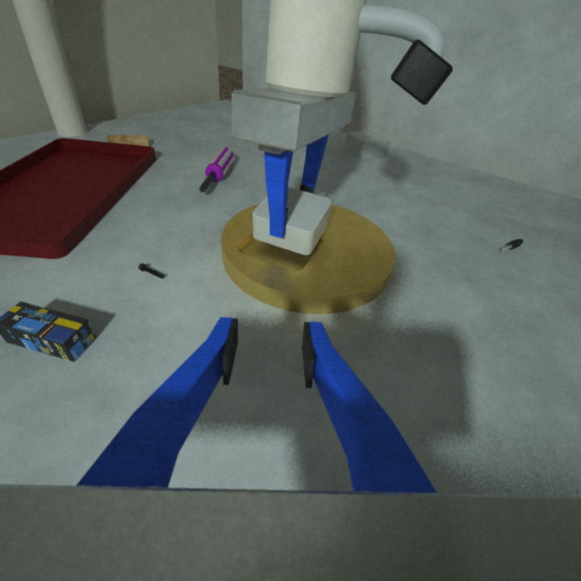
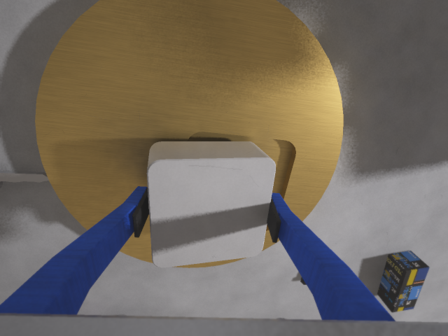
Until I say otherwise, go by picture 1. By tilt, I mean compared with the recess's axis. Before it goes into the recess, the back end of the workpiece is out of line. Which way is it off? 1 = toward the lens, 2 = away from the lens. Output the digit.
1
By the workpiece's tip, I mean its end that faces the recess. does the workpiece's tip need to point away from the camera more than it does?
no
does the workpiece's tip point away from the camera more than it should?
yes
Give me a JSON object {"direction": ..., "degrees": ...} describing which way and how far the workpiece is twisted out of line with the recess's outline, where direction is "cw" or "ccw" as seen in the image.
{"direction": "ccw", "degrees": 4}
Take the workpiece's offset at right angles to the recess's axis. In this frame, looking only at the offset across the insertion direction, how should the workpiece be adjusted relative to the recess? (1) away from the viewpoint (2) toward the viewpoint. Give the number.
2
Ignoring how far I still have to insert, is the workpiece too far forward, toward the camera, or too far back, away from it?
It's too far back.
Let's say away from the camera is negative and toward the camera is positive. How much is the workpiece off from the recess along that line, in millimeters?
-18 mm
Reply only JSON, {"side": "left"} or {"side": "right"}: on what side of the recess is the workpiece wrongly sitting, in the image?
{"side": "right"}
